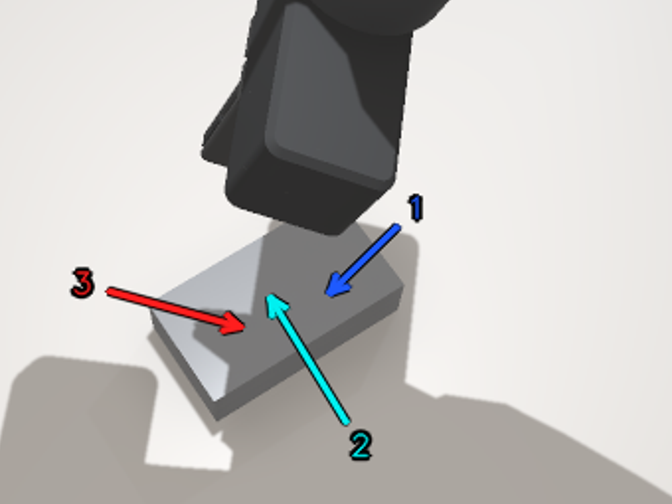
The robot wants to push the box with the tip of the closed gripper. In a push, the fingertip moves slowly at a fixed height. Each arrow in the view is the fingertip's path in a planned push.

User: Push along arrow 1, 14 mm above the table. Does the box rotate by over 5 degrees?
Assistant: Yes
